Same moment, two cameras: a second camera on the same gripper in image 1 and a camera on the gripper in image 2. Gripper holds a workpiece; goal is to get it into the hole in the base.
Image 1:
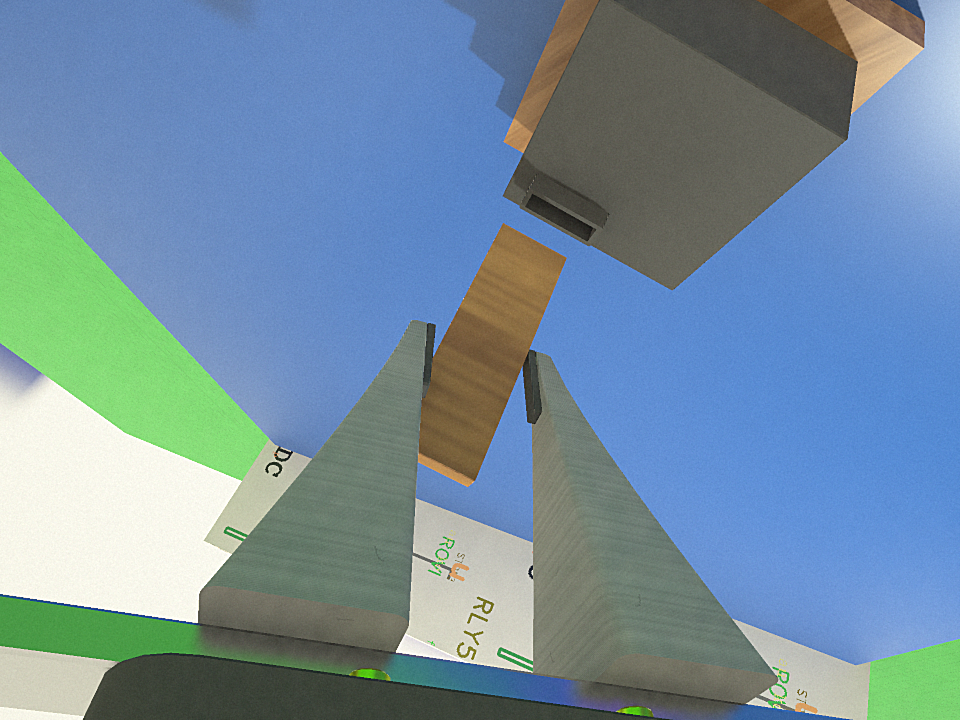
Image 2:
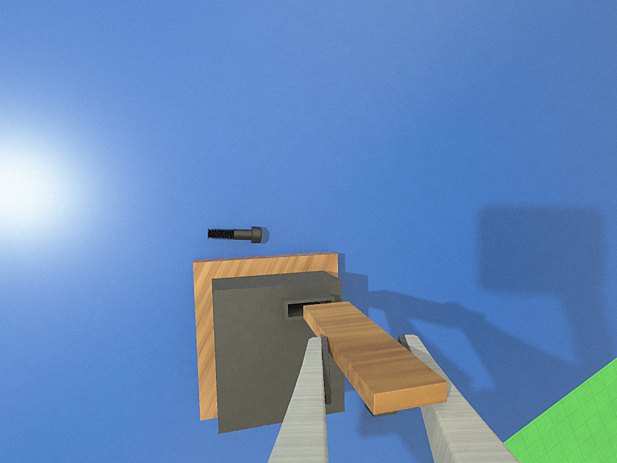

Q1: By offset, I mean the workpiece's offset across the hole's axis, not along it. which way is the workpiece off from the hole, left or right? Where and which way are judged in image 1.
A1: left

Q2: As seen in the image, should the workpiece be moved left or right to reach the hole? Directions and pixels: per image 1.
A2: Right

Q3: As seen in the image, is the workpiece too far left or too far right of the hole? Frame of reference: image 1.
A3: Too far left

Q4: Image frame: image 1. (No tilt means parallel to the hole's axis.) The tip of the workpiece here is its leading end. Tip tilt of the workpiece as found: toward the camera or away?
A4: As found, the tip is tilted 3° away from the camera.

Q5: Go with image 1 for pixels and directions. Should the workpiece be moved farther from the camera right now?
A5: No
